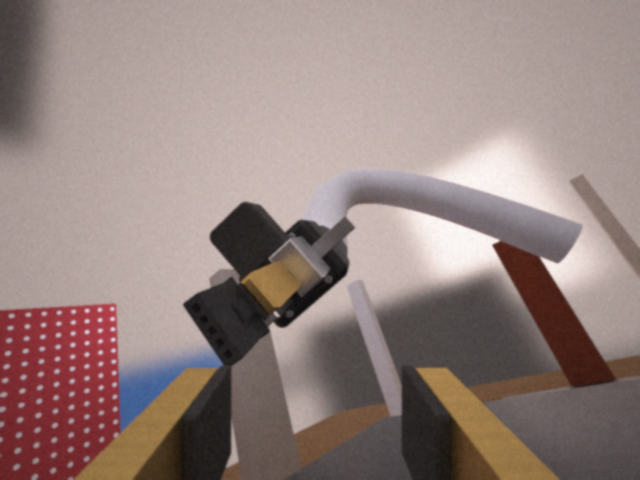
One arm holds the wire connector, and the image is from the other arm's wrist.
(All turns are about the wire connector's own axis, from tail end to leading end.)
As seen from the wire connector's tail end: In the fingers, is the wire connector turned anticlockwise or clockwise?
Anticlockwise
